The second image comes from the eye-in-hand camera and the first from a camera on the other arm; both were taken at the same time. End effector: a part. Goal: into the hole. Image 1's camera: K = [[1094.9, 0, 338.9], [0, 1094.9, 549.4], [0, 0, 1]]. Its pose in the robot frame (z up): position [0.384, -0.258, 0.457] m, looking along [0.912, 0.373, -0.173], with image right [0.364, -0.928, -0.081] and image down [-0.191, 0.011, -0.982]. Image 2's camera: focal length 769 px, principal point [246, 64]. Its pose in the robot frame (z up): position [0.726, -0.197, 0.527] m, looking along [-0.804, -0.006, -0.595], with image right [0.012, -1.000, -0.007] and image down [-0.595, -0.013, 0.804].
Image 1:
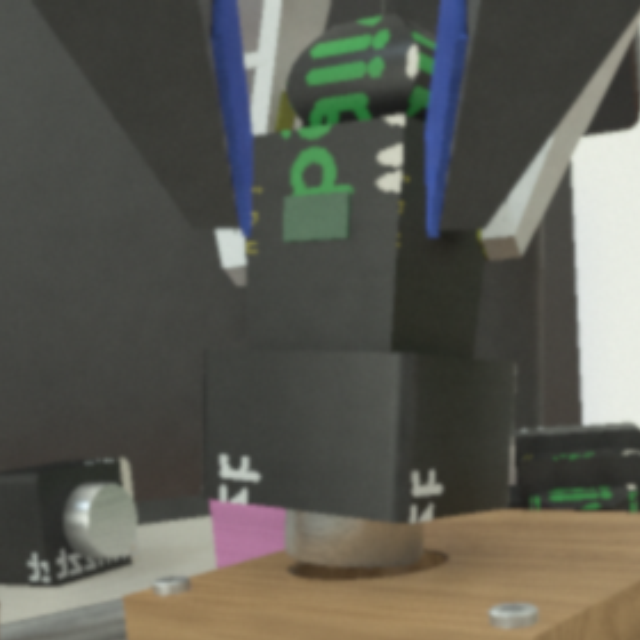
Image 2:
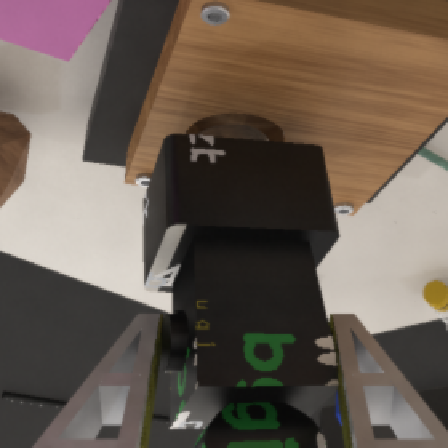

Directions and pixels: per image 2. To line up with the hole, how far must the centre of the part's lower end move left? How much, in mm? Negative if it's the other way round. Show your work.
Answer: Tip at [227, 148], hole at [235, 140]
Gap along the axis ≈ 1.4 mm
Pushed straight in, it lands at [227, 143]
Its miss has a component of 7.2 px left
Scale that way ≈ 3.79 px/mm
Offset = 7.2 / 3.79 = 1.9 mm
Final answer: -1.9

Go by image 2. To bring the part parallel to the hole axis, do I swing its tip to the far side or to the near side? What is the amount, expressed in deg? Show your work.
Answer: Tip at [227, 148]
50 mm back along its center line: [246, 335]
If it were straight, that would be at [222, 341]
The difference has a component of 4.6 px to the near side
At about 1.38 px/mm, that's 4.6 / 1.38 = 3.3 mm
Its tail end leans asin(3.3 / 50) = 4° that way, so its tip points to the far side
Final answer: near side, 4°

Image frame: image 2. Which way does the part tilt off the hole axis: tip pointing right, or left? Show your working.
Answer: Tip at [227, 148]
50 mm back along its center line: [246, 335]
If it were straight, that would be at [222, 341]
The difference has a component of 23.1 px right
At about 4.48 px/mm, that's 23.1 / 4.48 = 5.2 mm
Its tail end leans asin(5.2 / 50) = 6° that way, so its tip points left
Final answer: left

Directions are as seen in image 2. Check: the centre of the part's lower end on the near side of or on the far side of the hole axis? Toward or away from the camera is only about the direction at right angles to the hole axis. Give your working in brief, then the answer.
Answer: Image 2: tip at [227, 148], hole at [235, 140]
Image 1: tip at [353, 556], hole at [367, 562]
Let g be the gap along the axis, d the offset away from image 2's camera, and s the offset to the right in image 2
s ≈ -1.9 mm
In image 2 it looks 1.9 mm out along the axis: 0.86 g + 0.51 d = 1.9
In image 1 it looks 1.3 mm out along the axis: 0.98 g - 0.17 d - 0.07 s = 1.3
Solving: g = 1.4 mm, d = 1.3 mm
Final answer: far side

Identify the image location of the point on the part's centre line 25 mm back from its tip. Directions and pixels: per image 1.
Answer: [359, 403]

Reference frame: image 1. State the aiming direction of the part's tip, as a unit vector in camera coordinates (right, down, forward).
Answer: [-0.04, 0.99, 0.15]

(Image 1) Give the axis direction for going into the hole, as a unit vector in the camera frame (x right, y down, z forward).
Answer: [0.08, 0.98, 0.17]

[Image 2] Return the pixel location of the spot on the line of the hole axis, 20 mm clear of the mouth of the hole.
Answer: [233, 210]

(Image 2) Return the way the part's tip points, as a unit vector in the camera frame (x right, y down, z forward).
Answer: [-0.10, -0.76, 0.64]

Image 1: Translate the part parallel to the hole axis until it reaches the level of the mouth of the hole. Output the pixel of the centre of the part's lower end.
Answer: [353, 564]
